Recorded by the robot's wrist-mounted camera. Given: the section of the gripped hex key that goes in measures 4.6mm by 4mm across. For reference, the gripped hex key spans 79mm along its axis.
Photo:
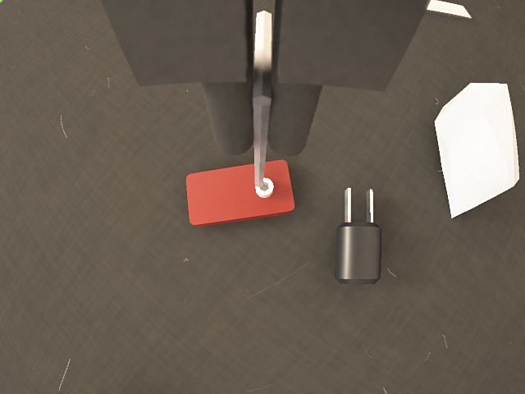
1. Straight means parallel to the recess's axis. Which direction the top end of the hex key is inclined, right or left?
It is inclined to the right.

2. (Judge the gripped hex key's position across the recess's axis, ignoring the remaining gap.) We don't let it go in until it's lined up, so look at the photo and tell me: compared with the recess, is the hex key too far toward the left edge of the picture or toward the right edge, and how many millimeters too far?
Toward the left edge, 2.5 mm
